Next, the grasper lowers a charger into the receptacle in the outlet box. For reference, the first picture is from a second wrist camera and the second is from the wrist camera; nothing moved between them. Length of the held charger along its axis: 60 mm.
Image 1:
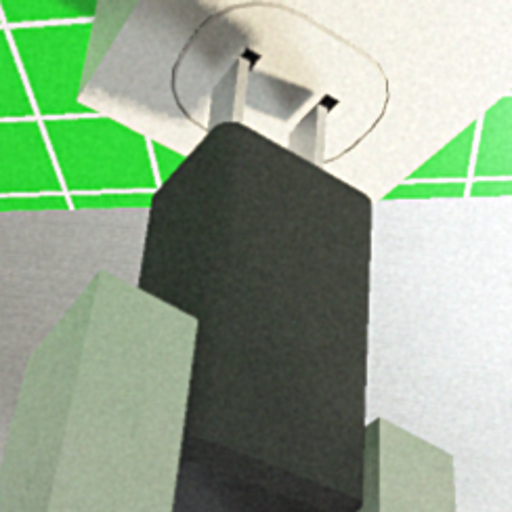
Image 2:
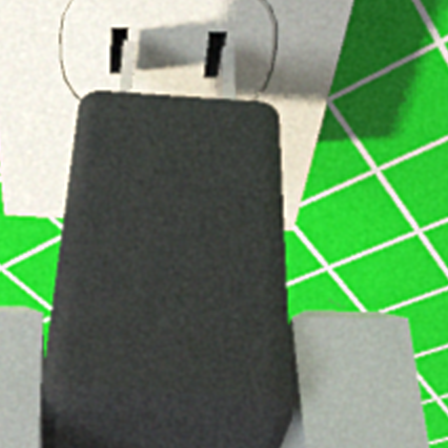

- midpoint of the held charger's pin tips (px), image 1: (270, 97)
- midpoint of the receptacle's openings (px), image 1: (278, 92)
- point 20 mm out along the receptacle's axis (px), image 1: (268, 209)
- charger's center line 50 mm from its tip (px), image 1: (238, 427)
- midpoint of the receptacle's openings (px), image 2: (166, 53)
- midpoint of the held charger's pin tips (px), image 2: (176, 63)
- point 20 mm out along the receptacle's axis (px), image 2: (160, 157)
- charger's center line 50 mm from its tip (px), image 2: (162, 372)
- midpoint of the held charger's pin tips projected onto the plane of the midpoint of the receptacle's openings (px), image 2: (177, 54)
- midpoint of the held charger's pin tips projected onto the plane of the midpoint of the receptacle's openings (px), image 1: (271, 87)
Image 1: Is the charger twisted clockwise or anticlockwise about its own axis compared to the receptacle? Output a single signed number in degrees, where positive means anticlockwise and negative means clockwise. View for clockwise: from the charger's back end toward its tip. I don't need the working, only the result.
-2
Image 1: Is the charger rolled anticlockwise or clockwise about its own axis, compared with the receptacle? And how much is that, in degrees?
clockwise, 2°
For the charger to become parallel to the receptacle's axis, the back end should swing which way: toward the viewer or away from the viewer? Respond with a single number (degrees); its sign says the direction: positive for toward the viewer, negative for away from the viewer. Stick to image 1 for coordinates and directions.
0
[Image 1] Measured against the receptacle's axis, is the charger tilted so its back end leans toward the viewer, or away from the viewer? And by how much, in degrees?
0°
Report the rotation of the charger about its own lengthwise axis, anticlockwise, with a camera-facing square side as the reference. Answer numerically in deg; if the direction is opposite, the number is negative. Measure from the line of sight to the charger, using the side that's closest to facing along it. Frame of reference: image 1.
-32
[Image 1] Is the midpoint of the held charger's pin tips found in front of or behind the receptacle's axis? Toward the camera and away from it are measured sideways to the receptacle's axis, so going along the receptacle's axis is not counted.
in front
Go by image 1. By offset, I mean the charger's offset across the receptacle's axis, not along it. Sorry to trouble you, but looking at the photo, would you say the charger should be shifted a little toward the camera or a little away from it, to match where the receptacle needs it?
away
